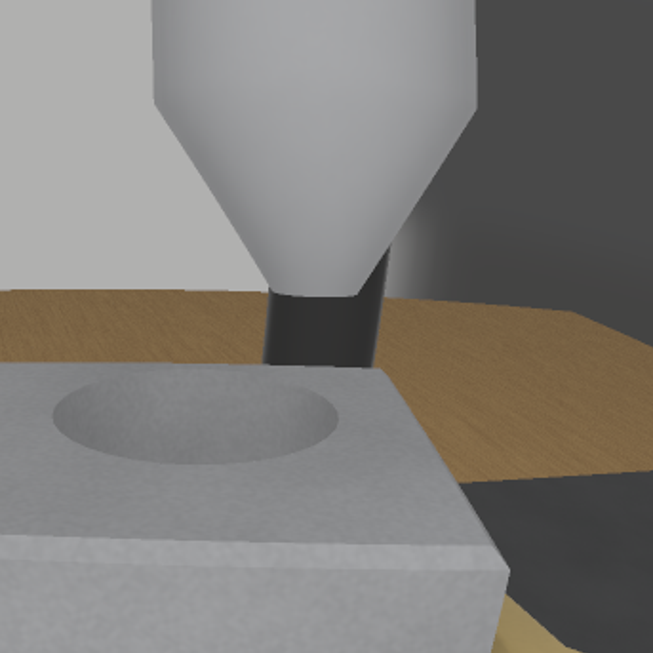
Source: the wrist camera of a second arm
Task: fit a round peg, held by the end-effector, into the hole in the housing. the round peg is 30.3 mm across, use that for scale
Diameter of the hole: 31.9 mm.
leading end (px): (314, 291)
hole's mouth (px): (195, 408)
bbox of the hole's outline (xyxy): [52, 369, 338, 464]
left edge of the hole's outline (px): (56, 404)
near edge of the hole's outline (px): (182, 464)
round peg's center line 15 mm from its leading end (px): (315, 136)
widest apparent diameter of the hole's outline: 286 px
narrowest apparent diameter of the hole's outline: 95 px
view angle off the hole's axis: 71°
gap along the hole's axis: 15 mm
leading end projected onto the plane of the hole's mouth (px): (307, 436)
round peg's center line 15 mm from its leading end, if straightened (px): (319, 136)
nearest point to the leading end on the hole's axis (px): (196, 275)

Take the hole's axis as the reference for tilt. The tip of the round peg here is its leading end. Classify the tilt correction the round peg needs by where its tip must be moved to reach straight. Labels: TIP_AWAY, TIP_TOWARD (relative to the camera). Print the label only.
TIP_AWAY

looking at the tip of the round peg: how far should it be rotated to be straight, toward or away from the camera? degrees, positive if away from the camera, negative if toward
+4°

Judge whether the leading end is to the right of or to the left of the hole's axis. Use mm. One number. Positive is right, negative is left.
12

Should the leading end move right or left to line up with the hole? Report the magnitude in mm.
12 mm left

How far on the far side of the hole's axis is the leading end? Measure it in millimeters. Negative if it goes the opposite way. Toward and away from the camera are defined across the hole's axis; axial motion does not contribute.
-7

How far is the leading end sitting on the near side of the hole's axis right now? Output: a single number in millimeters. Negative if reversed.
7
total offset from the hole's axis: 14 mm
